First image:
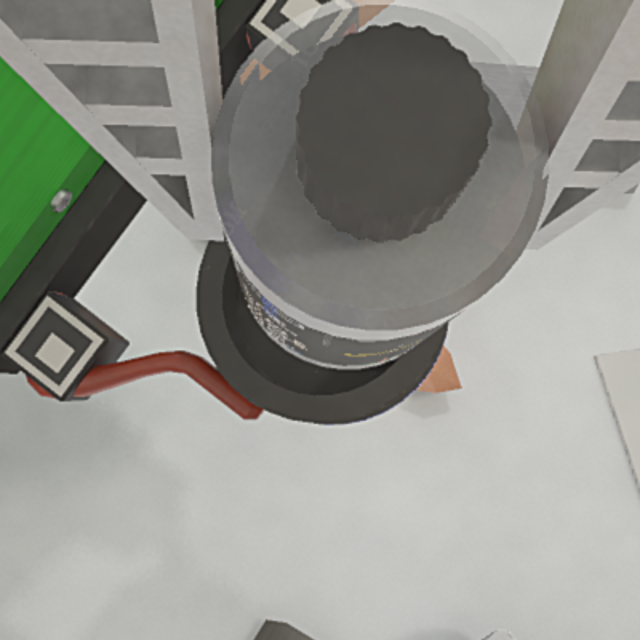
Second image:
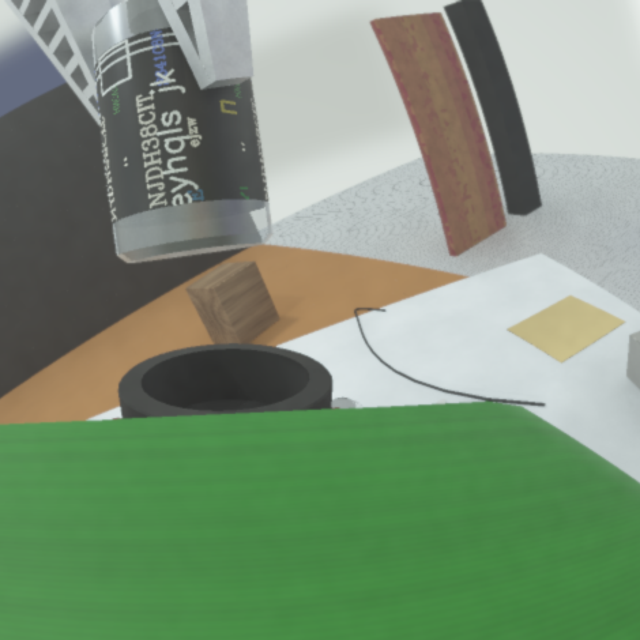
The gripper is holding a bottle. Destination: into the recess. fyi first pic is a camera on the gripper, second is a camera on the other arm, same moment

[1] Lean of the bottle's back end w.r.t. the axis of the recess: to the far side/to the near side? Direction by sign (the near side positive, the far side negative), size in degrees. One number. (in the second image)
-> -7
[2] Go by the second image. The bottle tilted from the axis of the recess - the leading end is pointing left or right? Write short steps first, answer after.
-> Leading end at [196, 252]
50 mm back along its center line: [170, 60]
If it were straight, that would be at [187, 48]
The difference has a component of 18.8 px left
At about 4.29 px/mm, that's 18.8 / 4.29 = 4.4 mm
Its back end leans asin(4.4 / 50) = 5° that way, so its leading end points right
=> Right
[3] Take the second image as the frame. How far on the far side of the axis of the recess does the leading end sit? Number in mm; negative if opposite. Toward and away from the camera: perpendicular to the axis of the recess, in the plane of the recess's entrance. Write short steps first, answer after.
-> Leading end at [196, 252], recess at [225, 374]
Gap along the axis ≈ 28.8 mm
Pushed straight in, it lands at [202, 367]
Its miss has a component of 8.2 px to the far side
Scale that way ≈ 1.42 px/mm
Offset = 8.2 / 1.42 = 5.8 mm
=> 5.8
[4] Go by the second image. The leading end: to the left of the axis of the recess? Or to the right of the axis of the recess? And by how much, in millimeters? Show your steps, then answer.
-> Leading end at [196, 252], recess at [225, 374]
Gap along the axis ≈ 28.8 mm
Pushed straight in, it lands at [202, 367]
Its miss has a component of 22.4 px left
Scale that way ≈ 4.07 px/mm
Offset = 22.4 / 4.07 = 5.5 mm
=> 5.5 mm left
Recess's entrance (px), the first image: [320, 294]
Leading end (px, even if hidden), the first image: [346, 262]
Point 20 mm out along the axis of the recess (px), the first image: [307, 277]
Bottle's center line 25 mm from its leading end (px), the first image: [357, 230]
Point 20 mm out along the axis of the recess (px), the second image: [221, 292]
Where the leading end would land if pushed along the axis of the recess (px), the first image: [360, 288]
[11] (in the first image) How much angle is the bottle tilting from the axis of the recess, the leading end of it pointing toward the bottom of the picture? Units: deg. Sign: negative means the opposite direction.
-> 0
